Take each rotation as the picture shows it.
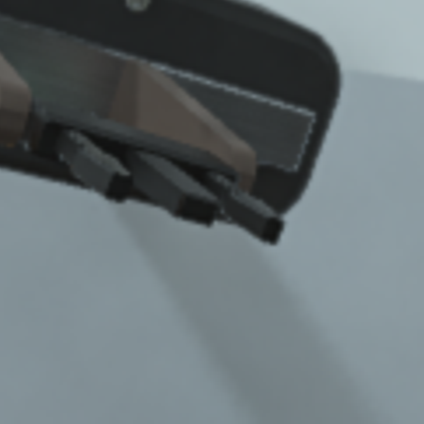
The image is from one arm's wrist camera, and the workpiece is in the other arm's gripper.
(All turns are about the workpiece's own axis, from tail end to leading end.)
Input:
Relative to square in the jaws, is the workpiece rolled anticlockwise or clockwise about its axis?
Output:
clockwise
